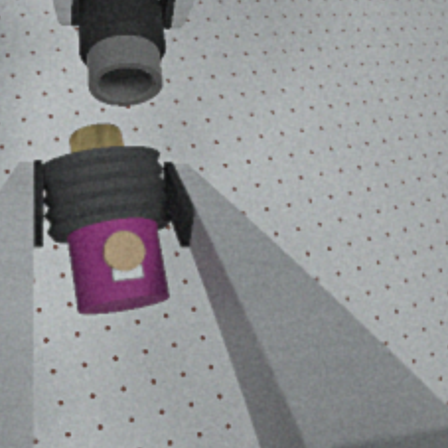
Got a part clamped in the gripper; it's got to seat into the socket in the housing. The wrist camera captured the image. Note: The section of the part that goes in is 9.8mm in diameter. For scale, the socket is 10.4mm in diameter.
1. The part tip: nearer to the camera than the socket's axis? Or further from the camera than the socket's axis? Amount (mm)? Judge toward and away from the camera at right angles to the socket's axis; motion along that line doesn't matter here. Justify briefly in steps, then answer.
Tip at x=94, y=134, socket at x=125, y=85
Gap along the axis ≈ 10.4 mm
Pushed straight in, it lands at x=92, y=88
Its miss has a component of 0.4 px further from the camera
Scale that way ≈ 2.99 px/mm
Offset = 0.4 / 2.99 = 0.1 mm
=> 0.1 mm further

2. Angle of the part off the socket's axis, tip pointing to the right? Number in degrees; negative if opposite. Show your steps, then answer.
Tip at x=94, y=134
30 mm back along its center line: x=122, y=295
If it were straight, that would be at x=101, y=291
The difference has a component of 20.8 px to the right
At about 5.97 px/mm, that's 20.8 / 5.97 = 3.5 mm
Its tail end leans asin(3.5 / 30) = 7° that way, so its tip points to the left
=> -7

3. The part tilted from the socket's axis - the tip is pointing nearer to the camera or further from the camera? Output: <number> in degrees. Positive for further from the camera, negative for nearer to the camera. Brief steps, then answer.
If it were straight, the part would be seen about 59° from end-on
It's seen about 67° from end-on
Its tail end leans 67 - 59 = 8° further from the camera, so its tip points nearer to the camera
=> -8
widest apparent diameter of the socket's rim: 54 px
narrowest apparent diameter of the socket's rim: 31 px
